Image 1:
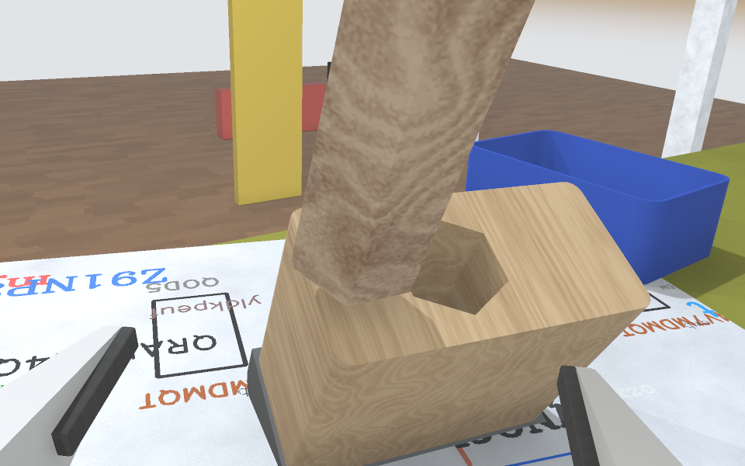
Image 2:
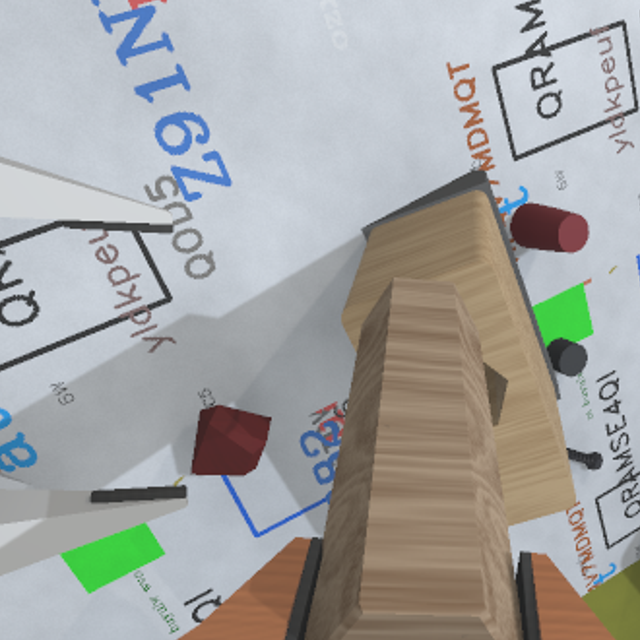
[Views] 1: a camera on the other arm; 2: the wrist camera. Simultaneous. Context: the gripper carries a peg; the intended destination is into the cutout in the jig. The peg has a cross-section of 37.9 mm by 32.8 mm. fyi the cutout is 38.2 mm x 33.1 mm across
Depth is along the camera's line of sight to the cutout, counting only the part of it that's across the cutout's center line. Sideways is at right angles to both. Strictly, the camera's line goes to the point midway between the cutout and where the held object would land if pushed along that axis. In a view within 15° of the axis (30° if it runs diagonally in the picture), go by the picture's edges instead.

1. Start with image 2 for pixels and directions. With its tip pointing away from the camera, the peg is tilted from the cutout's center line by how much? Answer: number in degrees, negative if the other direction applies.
1.3
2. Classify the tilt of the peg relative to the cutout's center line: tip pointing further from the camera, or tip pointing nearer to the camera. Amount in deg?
Further, 1.3°
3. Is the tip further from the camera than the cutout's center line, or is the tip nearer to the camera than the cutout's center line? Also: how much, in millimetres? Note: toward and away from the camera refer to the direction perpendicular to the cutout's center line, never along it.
Nearer, 31.3 mm
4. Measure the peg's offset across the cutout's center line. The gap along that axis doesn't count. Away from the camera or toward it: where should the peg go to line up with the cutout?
Away from it
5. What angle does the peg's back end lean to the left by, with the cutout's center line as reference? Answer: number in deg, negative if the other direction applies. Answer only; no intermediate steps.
-2.6
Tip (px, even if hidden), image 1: (354,255)
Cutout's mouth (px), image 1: (450,263)
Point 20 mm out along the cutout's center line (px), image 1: (472,221)
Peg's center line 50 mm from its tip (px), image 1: (398,111)
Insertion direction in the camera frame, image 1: [-0.23, 0.62, 0.75]
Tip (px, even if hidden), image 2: (420,326)
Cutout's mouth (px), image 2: (458,396)
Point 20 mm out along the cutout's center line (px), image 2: (458,425)
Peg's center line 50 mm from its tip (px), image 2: (419,400)
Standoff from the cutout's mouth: 11.0 mm
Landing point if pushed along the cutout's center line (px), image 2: (422,313)
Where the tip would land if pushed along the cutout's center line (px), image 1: (346,278)
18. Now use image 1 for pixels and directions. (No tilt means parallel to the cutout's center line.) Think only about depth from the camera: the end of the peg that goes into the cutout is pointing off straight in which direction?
Toward the camera
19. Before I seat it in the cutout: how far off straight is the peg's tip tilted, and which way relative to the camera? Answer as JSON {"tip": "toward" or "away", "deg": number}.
{"tip": "toward", "deg": 2.2}
